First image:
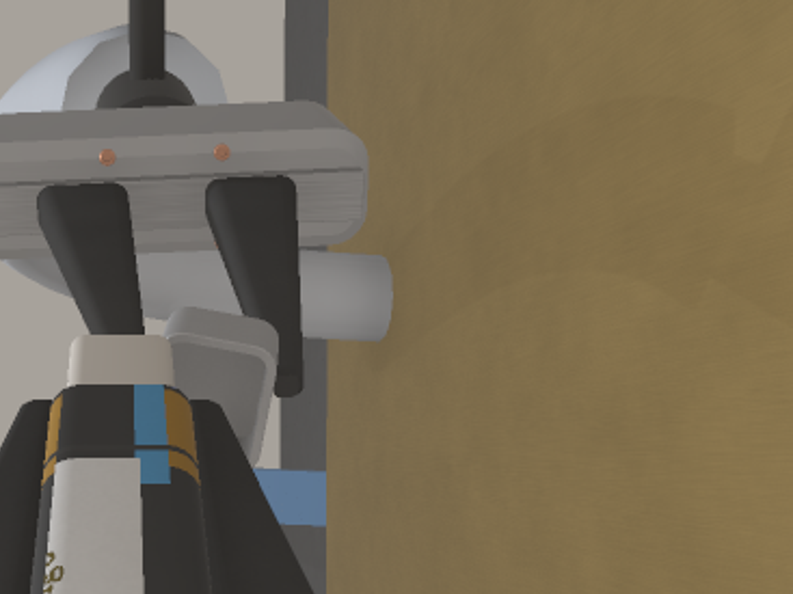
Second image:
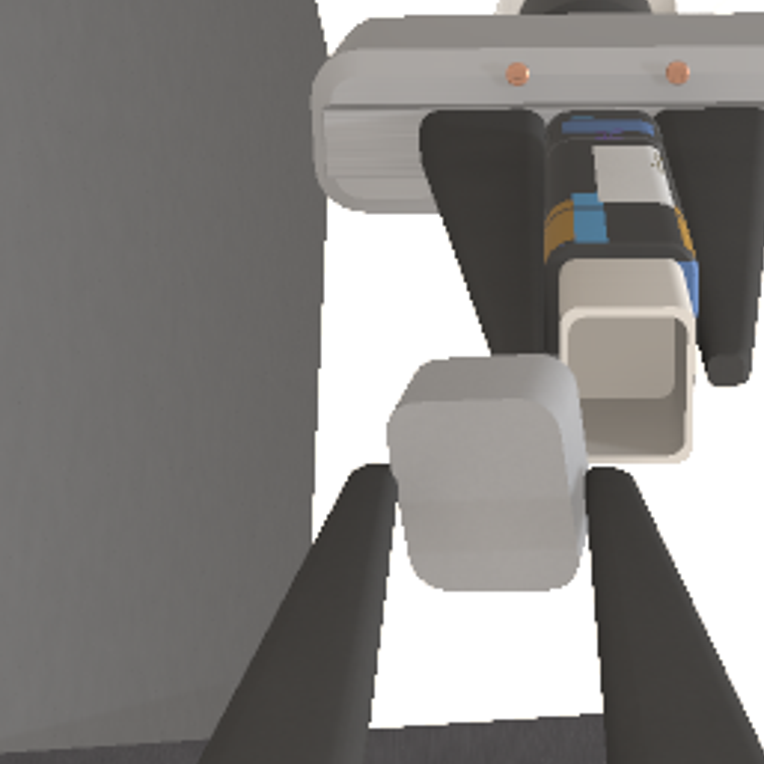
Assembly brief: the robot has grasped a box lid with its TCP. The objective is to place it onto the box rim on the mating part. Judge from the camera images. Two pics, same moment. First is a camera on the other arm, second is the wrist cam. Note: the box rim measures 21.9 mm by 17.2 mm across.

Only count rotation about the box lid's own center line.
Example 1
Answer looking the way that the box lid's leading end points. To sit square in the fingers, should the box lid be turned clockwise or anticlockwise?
Clockwise
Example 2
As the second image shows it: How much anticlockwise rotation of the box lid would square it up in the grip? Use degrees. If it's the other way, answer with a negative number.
-9
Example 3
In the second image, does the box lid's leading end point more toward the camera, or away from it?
Away
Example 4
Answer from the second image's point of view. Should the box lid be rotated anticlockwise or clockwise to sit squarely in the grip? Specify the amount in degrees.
Clockwise, 9 deg
